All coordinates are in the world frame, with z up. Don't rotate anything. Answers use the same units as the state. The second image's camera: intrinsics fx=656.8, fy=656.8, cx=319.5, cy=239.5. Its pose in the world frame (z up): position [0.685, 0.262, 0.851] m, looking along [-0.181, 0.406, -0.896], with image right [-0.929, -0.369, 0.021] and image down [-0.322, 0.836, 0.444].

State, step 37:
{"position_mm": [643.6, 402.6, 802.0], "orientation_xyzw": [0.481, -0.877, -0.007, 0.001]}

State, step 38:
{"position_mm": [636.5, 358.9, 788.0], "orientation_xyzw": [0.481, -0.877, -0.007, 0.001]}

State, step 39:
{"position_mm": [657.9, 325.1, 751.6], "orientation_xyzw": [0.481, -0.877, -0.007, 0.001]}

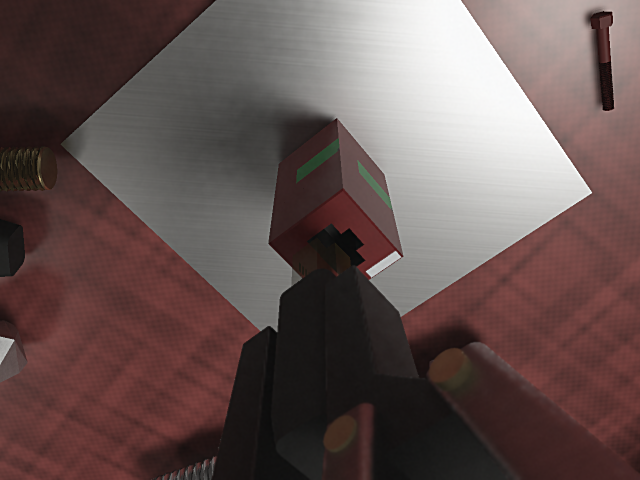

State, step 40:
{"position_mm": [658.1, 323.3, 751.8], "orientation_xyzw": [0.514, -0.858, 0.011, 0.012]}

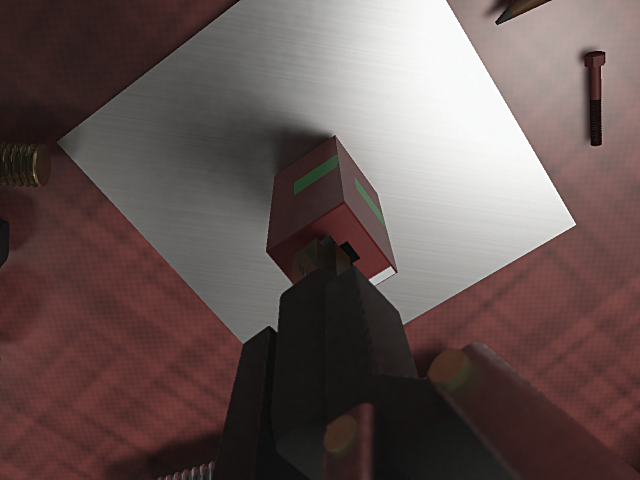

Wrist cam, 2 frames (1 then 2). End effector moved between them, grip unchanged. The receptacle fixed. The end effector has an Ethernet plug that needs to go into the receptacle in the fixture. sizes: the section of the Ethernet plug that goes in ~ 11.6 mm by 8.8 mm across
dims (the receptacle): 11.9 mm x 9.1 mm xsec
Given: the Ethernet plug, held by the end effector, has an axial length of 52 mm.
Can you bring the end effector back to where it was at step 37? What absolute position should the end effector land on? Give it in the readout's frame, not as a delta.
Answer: [643.6, 402.6, 802.0]
